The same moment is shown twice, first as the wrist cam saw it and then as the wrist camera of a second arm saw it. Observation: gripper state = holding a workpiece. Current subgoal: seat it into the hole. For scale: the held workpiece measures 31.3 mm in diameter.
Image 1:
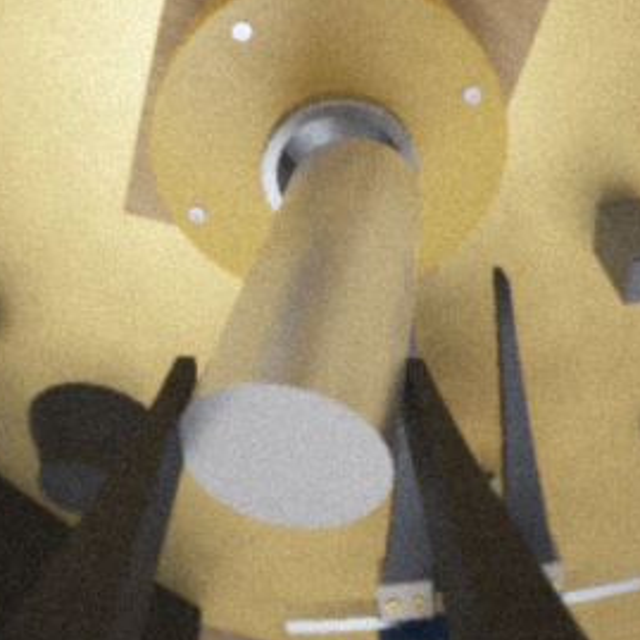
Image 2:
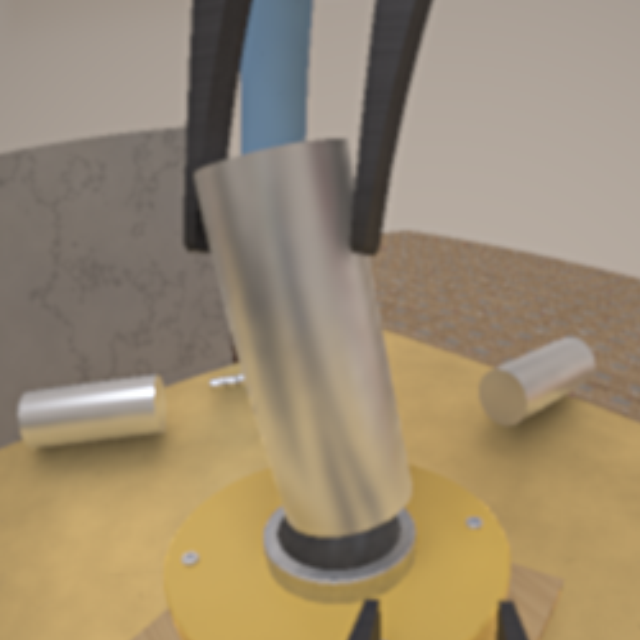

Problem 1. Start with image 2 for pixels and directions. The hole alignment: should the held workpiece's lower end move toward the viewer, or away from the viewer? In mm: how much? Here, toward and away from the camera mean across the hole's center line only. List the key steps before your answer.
Image 2: tip at (348, 497), hole at (338, 529)
Image 1: tip at (355, 199), hole at (340, 175)
Let g be the gap along the axis, d the offset away from image 2's camera, and s the offset to the right in image 2
s ≈ 2.9 mm
In image 2 it looks 7.4 mm out along the axis: 0.79 g + 0.61 d - 0.01 s = 7.4
In image 1 it looks 5.7 mm out along the axis: 0.46 g - 0.86 d - 0.21 s = 5.7
Solving: g = 10.7 mm, d = -1.6 mm
So: 1.6 mm away

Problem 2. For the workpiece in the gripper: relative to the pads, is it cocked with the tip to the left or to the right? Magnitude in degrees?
11 deg right

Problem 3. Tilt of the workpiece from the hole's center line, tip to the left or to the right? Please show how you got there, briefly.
Tip at (348, 497)
50 mm back along its center line: (299, 292)
If it were straight, that would be at (340, 291)
The difference has a component of 42.2 px to the left
At about 4.89 px/mm, that's 42.2 / 4.89 = 8.6 mm
Its back end leans asin(8.6 / 50) = 10° that way, so its tip points to the right
So: right

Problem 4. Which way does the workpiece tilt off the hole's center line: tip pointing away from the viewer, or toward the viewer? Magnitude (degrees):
4 deg toward
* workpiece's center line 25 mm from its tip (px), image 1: (340, 257)
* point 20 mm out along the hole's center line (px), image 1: (343, 217)
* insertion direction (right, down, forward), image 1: [0.02, -0.45, 0.89]
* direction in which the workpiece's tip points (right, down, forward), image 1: [0.21, -0.44, 0.88]
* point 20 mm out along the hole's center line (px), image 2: (334, 461)
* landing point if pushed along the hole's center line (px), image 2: (350, 532)
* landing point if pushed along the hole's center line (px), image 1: (353, 177)
